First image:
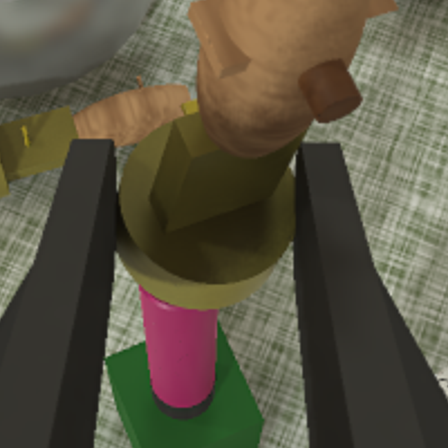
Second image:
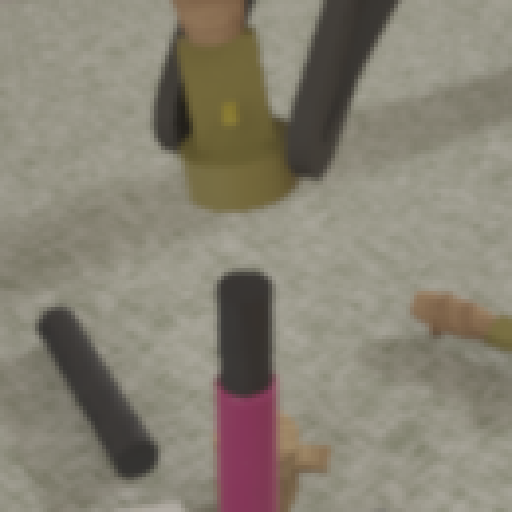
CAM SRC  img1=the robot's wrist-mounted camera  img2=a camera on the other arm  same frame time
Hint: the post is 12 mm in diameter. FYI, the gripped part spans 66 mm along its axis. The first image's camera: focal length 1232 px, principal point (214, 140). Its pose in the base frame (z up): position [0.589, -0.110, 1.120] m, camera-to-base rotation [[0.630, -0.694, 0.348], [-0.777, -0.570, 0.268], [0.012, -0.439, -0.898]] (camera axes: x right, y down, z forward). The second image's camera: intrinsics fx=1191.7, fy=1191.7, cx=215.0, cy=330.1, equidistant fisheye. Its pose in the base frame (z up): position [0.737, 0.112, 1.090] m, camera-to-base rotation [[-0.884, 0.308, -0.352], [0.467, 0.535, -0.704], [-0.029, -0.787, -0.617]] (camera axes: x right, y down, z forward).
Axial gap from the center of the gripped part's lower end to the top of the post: 1.8 cm
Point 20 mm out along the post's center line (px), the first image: (173, 157)
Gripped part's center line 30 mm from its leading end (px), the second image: (219, 49)
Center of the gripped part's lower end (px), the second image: (245, 184)
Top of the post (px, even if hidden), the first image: (176, 213)
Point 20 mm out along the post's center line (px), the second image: (242, 203)
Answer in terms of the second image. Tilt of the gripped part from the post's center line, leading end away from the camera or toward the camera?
Toward
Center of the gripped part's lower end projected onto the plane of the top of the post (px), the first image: (197, 272)
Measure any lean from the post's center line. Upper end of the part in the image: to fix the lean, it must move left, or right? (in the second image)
right
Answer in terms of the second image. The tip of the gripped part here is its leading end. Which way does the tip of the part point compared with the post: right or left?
Right
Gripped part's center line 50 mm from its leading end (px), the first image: (278, 41)
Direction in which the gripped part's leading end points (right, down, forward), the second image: [0.18, 0.81, 0.56]
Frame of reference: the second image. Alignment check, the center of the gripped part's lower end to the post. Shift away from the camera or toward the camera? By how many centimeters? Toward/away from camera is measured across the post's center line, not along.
Toward, 1.0 cm
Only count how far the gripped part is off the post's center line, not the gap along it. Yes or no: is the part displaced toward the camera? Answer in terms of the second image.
No
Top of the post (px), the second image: (244, 285)
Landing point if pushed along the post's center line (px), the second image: (246, 257)
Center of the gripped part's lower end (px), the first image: (197, 227)
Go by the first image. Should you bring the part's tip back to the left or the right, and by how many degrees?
The right, 9°
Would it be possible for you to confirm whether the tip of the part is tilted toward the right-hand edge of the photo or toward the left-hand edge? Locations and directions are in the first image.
It is tilted toward the left-hand edge.
